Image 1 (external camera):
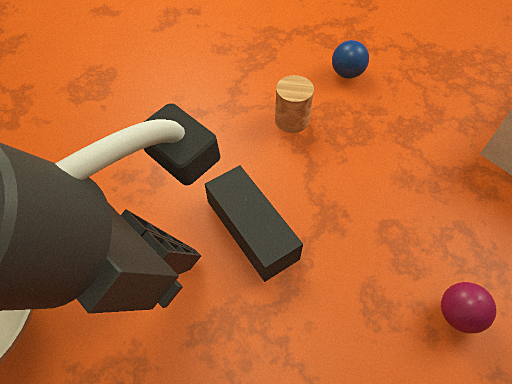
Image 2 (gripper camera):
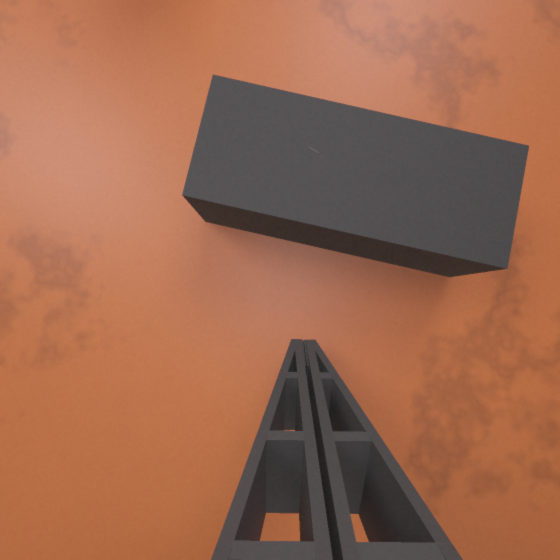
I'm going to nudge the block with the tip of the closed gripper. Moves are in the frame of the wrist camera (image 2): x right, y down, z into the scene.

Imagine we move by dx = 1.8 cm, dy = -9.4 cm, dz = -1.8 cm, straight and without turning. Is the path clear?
No.

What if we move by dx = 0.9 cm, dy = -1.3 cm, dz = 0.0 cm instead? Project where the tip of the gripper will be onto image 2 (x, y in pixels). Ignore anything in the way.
(326, 322)

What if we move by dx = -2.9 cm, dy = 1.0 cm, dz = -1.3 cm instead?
(216, 398)
